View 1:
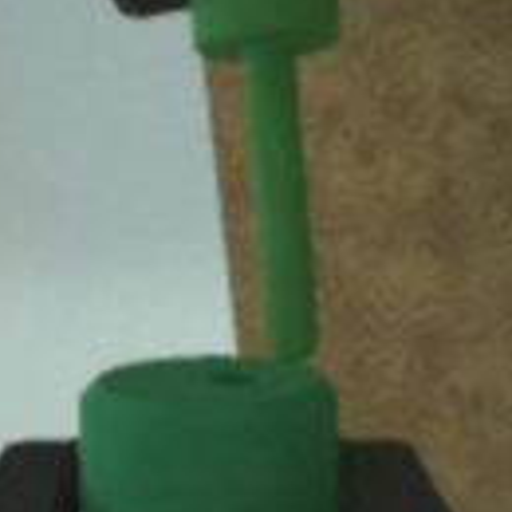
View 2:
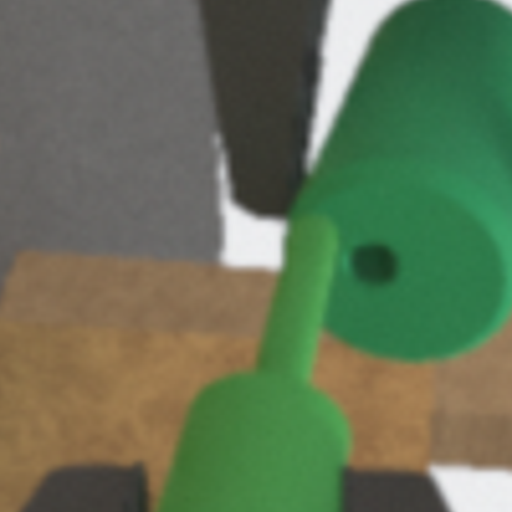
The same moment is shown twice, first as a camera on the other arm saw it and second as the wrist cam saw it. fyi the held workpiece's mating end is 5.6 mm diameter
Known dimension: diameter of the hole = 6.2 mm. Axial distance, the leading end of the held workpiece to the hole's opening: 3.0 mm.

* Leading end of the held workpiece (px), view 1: (294, 362)
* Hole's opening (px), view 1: (237, 377)
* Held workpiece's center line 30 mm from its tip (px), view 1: (270, 76)
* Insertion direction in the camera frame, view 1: [0.00, 0.99, 0.10]
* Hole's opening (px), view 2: (371, 265)
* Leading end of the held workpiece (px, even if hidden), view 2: (316, 224)
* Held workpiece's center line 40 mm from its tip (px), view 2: (255, 488)
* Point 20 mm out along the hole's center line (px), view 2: (338, 370)
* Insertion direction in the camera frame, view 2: [0.19, -0.51, 0.84]
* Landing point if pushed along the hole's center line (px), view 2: (322, 211)
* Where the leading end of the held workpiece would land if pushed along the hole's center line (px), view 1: (294, 391)
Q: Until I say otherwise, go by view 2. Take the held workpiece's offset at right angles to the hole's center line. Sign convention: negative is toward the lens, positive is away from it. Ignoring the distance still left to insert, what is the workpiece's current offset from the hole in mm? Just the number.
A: -4.9
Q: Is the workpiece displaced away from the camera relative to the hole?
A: No
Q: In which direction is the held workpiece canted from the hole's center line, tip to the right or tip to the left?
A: Left
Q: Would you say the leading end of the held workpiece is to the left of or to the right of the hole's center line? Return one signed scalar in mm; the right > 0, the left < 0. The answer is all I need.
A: -7.7
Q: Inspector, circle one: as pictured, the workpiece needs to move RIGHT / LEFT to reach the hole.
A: Right
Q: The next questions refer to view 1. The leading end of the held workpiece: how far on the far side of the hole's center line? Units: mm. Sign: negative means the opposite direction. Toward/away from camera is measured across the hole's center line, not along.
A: -6.7
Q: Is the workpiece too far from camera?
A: No
